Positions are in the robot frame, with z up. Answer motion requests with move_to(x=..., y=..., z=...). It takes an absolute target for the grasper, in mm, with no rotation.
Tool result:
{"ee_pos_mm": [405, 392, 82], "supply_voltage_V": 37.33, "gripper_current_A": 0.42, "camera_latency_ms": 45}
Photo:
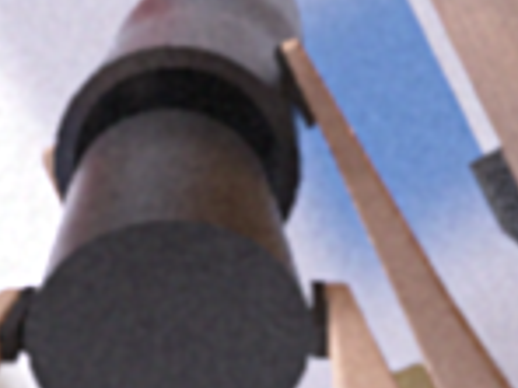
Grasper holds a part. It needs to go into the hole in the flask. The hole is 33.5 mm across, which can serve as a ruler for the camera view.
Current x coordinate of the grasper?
405

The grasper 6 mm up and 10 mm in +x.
move_to(x=415, y=392, z=88)
